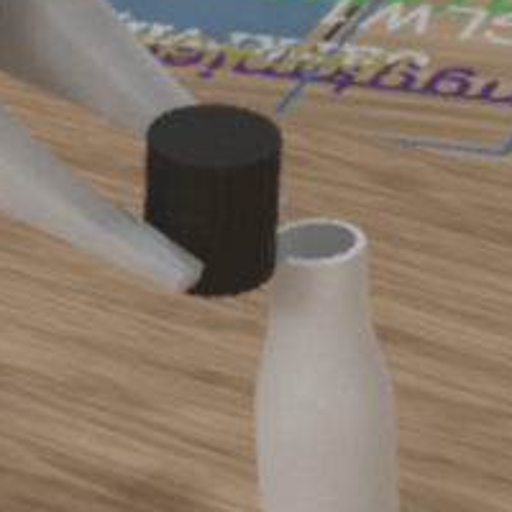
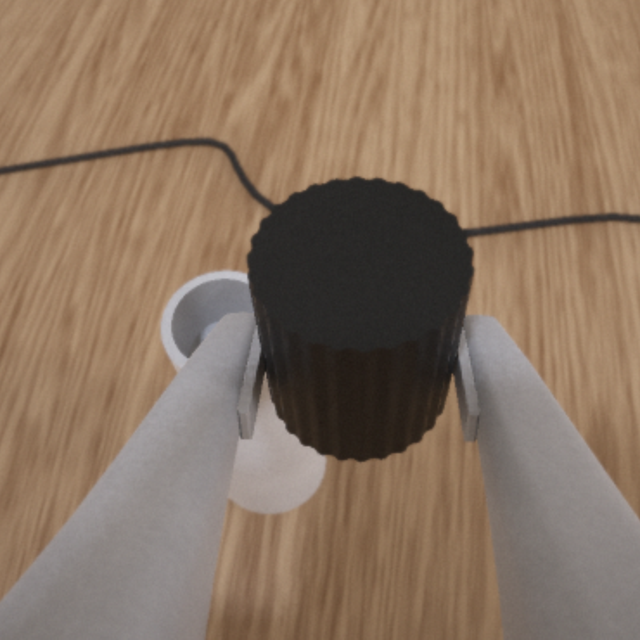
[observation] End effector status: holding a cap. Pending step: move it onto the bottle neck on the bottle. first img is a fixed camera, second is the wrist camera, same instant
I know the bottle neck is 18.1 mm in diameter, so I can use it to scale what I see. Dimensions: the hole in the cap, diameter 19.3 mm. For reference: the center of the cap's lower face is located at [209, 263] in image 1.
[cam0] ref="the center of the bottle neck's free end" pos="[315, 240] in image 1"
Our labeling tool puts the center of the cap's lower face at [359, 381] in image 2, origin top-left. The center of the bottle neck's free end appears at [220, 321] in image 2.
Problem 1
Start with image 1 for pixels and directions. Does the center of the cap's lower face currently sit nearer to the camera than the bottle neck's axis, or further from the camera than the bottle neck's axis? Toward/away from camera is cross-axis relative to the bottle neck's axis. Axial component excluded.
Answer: Nearer
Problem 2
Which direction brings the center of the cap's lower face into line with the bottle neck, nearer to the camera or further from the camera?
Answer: Further
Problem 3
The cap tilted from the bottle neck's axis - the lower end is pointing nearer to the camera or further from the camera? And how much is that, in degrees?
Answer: Further, 3 deg
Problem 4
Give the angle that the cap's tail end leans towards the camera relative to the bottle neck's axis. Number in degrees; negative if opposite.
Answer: 3
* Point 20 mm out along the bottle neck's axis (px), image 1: [309, 140]
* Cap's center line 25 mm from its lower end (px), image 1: [214, 139]
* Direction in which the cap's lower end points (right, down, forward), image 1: [0.02, 0.87, 0.50]
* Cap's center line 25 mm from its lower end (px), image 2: [360, 260]
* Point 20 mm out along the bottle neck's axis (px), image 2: [195, 242]
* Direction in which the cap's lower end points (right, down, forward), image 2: [0.01, 0.74, 0.67]
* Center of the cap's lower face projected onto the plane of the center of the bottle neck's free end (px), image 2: [358, 388]
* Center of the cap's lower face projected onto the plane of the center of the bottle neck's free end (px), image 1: [210, 276]
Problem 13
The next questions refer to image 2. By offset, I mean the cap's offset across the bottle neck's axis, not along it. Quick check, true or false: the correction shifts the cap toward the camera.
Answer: False
